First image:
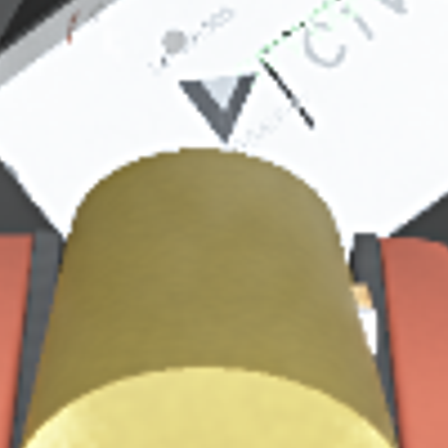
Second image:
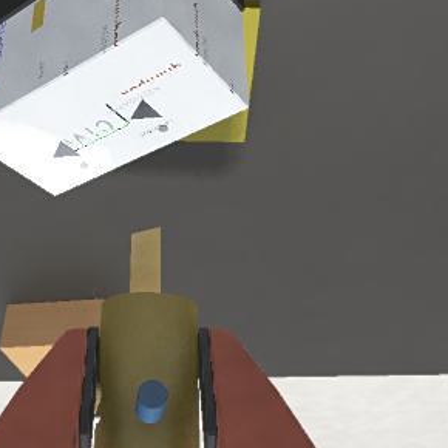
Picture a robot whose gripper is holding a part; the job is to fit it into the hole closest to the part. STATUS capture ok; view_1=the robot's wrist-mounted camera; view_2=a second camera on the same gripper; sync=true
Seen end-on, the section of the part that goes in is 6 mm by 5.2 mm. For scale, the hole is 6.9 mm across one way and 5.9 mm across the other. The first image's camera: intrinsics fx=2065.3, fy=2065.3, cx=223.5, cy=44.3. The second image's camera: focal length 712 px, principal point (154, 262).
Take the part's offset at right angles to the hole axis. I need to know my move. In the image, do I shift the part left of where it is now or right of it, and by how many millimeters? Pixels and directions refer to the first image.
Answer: Right of it, 1.3 mm
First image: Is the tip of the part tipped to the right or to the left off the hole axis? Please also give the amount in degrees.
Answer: 0°
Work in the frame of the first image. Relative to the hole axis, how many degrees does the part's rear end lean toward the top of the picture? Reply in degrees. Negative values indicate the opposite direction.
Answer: 0
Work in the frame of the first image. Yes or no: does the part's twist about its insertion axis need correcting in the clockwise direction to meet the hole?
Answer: No
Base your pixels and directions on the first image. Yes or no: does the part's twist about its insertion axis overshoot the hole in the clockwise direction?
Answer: Yes
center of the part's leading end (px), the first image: (203, 186)
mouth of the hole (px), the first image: (220, 100)
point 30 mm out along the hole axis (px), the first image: (223, 189)
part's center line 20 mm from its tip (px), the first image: (205, 268)
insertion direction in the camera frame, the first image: [-0.01, -0.17, 0.99]
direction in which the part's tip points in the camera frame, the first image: [-0.02, -0.17, 0.99]
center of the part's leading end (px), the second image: (150, 234)
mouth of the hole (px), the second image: (144, 112)
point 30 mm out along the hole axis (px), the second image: (143, 241)
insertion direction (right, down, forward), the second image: [0.01, -0.88, 0.47]
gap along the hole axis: 28.7 mm
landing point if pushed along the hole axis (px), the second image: (151, 111)
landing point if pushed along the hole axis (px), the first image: (203, 102)
